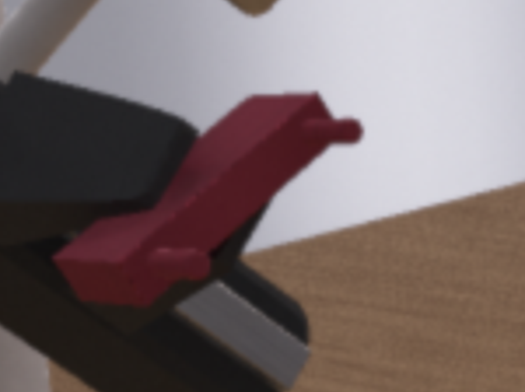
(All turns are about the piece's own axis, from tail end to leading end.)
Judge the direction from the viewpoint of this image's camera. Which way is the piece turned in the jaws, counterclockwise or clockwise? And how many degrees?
Clockwise, 19°
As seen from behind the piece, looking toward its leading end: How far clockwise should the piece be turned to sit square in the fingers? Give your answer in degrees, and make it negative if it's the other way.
19
